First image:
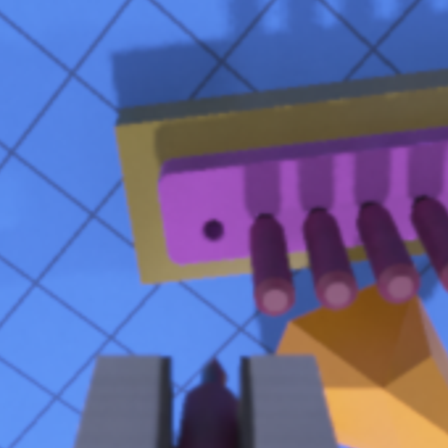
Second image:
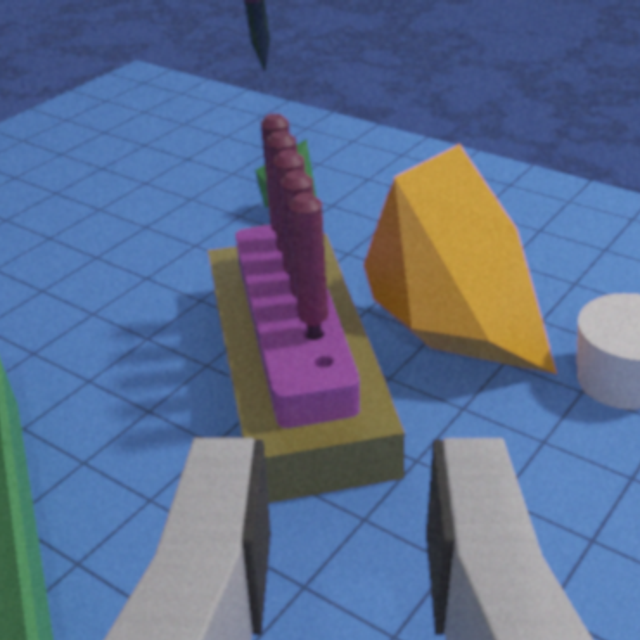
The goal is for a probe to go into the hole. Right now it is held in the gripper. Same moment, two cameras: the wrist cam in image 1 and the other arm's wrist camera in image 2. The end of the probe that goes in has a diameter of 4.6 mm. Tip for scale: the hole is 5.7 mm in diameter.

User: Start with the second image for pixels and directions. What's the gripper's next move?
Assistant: Swing the probe's back end 3° right and 3° away from the camera, pivoting on its leading end. Shift the probe 9.0 mm right. Then push it straight in.
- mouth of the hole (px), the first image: (213, 230)
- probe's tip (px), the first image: (215, 358)
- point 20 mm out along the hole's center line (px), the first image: (213, 260)
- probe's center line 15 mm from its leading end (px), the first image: (211, 399)
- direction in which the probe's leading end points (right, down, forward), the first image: [0.05, -0.43, 0.90]
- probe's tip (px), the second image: (264, 70)
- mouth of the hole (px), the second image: (323, 360)
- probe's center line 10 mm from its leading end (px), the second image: (258, 25)
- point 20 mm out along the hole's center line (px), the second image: (319, 304)
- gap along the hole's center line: 85.0 mm
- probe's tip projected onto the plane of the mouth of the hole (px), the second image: (292, 362)
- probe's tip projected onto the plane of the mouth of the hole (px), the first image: (215, 197)
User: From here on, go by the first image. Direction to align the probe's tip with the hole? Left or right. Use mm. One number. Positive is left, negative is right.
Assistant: 0.5
